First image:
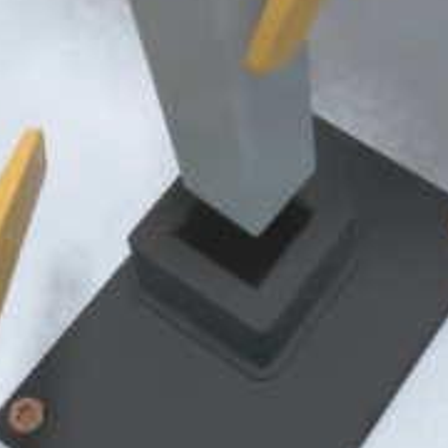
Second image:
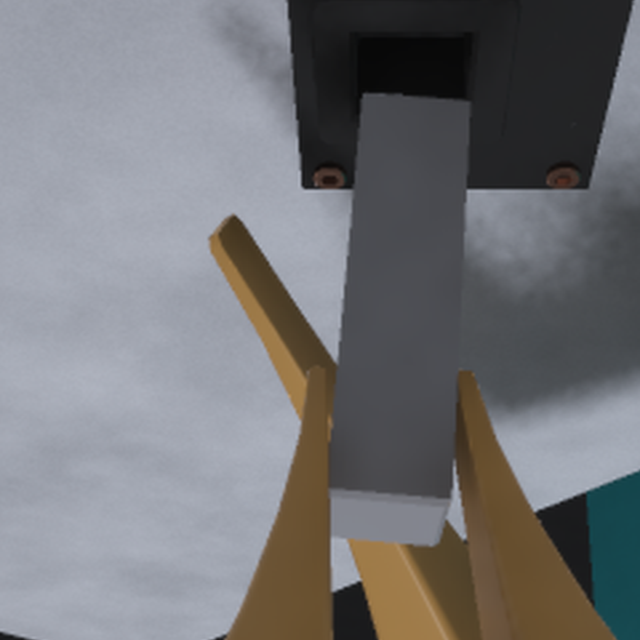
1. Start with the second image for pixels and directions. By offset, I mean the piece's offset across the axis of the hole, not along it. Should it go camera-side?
No.

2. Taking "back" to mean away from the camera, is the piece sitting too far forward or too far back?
too far forward

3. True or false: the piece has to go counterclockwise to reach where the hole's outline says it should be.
True.

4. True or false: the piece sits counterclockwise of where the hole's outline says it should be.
False.

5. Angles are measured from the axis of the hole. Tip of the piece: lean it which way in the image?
Left

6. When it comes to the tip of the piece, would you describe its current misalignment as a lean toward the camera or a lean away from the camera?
Toward

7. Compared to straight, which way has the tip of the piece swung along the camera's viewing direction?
Toward the camera

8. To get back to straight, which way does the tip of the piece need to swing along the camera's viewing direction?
Away from the camera
